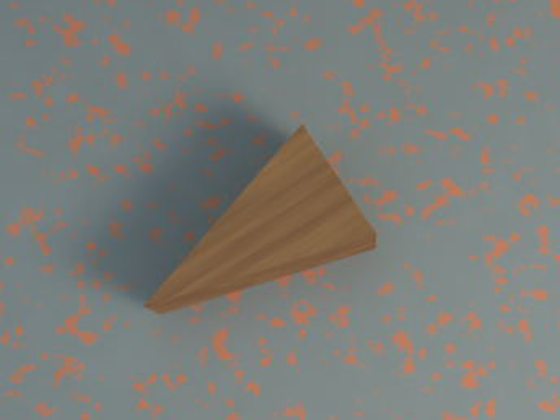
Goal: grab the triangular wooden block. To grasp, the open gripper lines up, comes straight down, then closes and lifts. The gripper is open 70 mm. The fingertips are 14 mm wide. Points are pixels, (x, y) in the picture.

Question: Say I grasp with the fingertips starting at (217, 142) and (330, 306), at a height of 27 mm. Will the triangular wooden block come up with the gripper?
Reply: Yes.
